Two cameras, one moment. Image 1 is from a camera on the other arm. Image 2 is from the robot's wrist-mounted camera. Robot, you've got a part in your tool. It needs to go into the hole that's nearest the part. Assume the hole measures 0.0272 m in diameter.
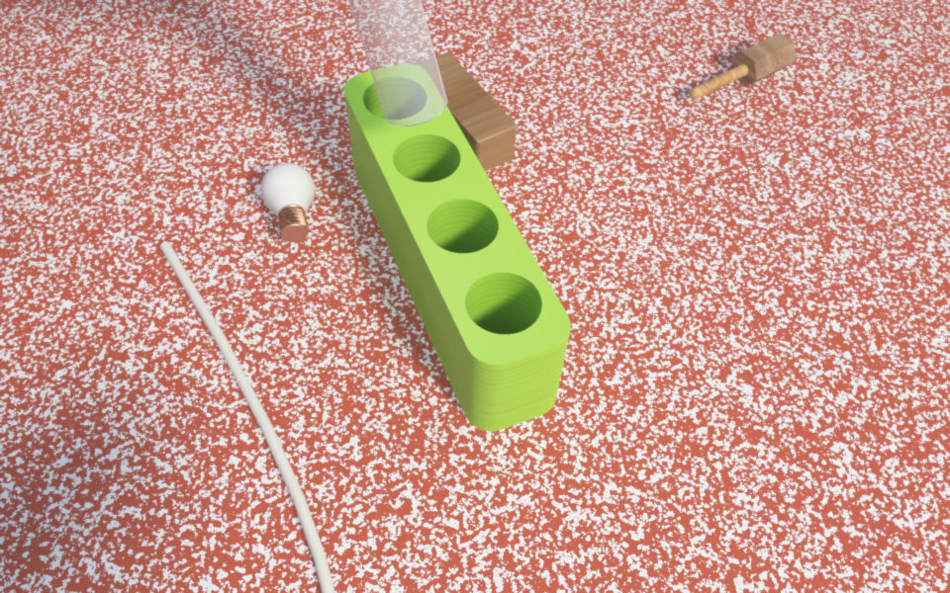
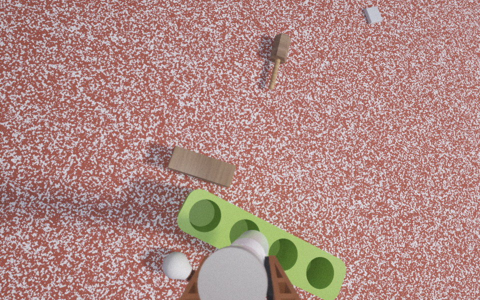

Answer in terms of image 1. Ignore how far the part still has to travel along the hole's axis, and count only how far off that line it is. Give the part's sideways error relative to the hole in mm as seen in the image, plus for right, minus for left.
-3 mm
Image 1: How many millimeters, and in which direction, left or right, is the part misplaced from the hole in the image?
3 mm, left
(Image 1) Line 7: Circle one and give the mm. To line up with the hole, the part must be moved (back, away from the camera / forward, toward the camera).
Back, away from the camera, 3 mm
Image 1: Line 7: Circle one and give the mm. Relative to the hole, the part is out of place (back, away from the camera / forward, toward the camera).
Forward, toward the camera, 3 mm
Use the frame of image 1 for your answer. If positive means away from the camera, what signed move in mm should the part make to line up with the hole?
+3 mm
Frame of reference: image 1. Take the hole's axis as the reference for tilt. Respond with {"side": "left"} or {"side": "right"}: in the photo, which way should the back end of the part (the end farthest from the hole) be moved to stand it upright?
{"side": "right"}
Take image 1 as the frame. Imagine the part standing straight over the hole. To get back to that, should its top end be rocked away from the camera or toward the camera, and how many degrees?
Toward the camera, 15 degrees.
